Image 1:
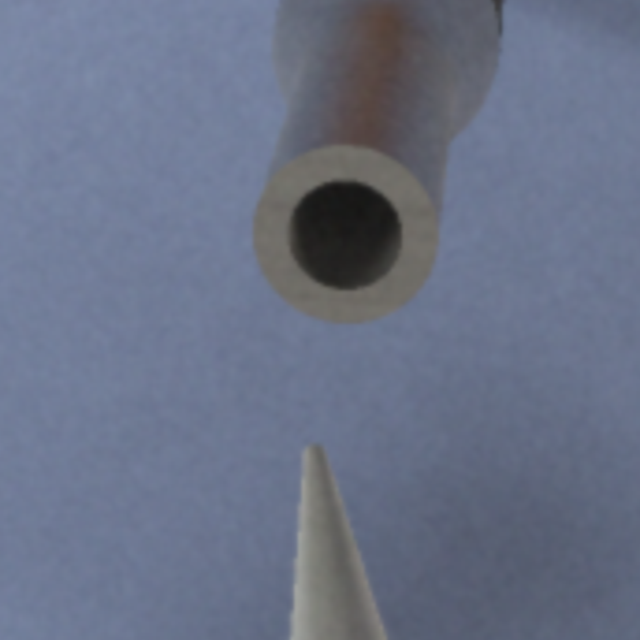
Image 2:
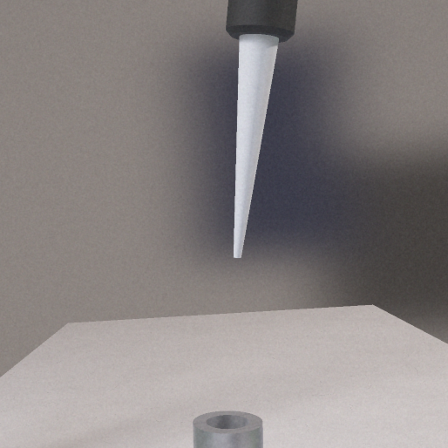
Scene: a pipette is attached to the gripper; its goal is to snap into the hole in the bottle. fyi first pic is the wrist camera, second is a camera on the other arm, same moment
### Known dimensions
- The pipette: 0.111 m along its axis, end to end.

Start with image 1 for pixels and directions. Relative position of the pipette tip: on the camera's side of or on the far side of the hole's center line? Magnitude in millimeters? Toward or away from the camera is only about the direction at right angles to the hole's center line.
Far side, 4 mm
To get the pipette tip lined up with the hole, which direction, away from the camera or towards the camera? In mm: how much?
Towards, 4 mm
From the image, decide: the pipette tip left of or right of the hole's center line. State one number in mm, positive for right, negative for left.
1
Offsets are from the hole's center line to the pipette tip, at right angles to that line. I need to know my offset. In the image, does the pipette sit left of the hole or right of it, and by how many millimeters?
Right of it, 1 mm
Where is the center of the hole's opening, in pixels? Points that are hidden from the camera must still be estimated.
x=345, y=235
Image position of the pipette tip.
x=315, y=454
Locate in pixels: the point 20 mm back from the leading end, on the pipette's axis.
x=331, y=590
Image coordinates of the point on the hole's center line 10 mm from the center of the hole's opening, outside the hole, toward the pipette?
x=336, y=277
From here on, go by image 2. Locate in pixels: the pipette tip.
x=237, y=257
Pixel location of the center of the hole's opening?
x=227, y=421
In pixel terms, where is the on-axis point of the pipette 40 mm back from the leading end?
x=259, y=35
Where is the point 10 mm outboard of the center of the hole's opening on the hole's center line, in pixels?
x=226, y=372
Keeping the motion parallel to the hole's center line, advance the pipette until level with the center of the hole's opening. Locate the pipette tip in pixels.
x=240, y=427
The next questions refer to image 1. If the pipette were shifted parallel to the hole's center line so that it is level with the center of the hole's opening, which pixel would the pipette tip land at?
x=347, y=291
